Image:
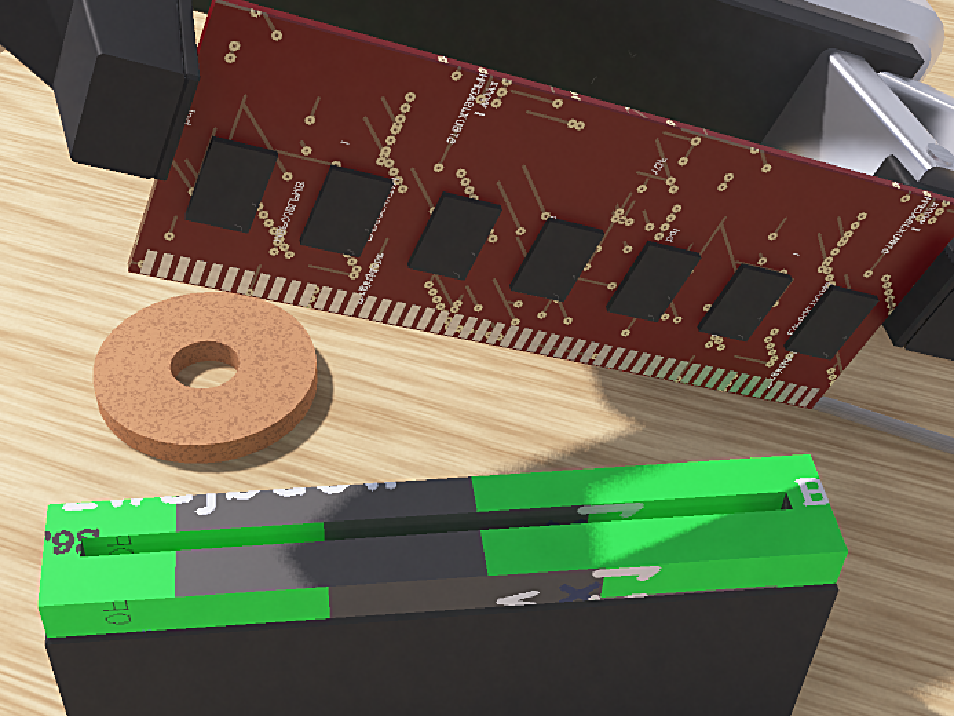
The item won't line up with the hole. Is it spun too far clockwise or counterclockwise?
It's spun 4° too far counterclockwise.

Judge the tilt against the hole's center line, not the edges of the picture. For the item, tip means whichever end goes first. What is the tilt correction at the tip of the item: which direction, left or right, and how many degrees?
Right, 22°

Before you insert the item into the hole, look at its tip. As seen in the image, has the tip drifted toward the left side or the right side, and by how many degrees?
The left side, 22 degrees

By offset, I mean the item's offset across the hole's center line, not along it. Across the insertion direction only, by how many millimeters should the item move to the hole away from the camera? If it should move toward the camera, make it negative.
-8.1 mm

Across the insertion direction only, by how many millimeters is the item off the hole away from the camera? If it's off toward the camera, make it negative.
+8.1 mm

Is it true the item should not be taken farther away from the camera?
Yes

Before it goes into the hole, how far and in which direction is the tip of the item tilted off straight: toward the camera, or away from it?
4° toward the camera

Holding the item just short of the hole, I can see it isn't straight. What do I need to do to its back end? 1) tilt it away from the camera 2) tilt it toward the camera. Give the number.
2

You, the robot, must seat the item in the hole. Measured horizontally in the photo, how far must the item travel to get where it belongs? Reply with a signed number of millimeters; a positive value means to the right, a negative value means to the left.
-7.1 mm

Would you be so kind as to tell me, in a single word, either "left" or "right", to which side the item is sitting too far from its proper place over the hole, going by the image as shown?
right
